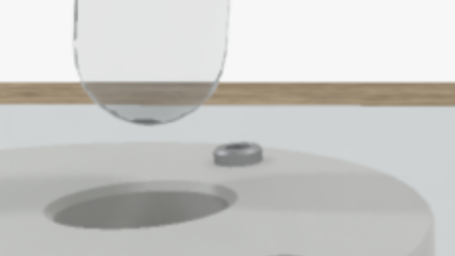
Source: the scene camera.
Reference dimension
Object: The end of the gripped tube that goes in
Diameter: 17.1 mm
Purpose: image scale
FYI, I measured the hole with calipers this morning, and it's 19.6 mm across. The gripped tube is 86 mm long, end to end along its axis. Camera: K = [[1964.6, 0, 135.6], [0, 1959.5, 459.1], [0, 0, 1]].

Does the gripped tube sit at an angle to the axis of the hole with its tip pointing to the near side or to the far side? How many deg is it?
1° to the far side

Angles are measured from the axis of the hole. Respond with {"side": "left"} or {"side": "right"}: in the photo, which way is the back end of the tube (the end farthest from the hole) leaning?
{"side": "right"}

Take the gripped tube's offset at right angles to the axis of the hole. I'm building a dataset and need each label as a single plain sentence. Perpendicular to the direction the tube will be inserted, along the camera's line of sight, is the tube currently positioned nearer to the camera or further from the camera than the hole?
It is positioned further from the camera.

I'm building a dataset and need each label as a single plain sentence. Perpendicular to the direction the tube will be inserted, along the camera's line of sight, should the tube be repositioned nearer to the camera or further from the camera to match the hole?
It should be repositioned nearer to the camera.
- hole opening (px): (140, 203)
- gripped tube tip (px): (146, 122)
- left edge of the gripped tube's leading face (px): (131, 121)
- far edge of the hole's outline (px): (139, 183)
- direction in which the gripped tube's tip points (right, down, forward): [-0.05, 0.92, 0.38]
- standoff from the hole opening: 7.7 mm
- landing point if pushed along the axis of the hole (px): (151, 189)
